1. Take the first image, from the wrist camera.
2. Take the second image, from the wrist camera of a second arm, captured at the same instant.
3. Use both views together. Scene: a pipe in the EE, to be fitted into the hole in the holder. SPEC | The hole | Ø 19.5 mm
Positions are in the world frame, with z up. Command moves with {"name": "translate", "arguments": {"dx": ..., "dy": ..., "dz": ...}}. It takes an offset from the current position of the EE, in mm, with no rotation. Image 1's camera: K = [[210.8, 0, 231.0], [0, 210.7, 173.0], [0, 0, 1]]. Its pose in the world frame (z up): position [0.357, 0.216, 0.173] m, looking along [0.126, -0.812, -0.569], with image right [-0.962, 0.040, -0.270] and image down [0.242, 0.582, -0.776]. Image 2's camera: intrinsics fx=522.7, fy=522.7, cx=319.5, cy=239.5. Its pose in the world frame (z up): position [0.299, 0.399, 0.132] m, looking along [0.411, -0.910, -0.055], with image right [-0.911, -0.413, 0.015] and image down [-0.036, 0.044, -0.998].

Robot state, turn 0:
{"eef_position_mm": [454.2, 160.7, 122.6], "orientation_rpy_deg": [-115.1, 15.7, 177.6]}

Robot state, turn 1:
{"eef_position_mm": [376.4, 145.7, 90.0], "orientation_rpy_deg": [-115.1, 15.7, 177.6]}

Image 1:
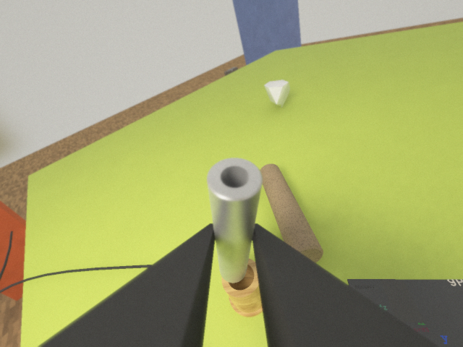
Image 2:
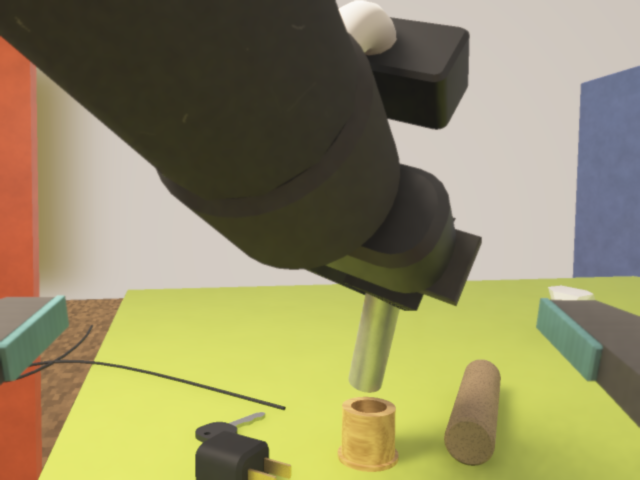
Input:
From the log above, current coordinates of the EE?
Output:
[376.4, 145.7, 90.0]
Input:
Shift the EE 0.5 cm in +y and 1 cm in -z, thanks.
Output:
{"name": "translate", "arguments": {"dx": 0.0, "dy": 5.0, "dz": -10.0}}
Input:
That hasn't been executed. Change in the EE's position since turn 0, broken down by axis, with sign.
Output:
[-77.8, -15.0, -32.6]
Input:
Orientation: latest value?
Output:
[-115.1, 15.7, 177.6]
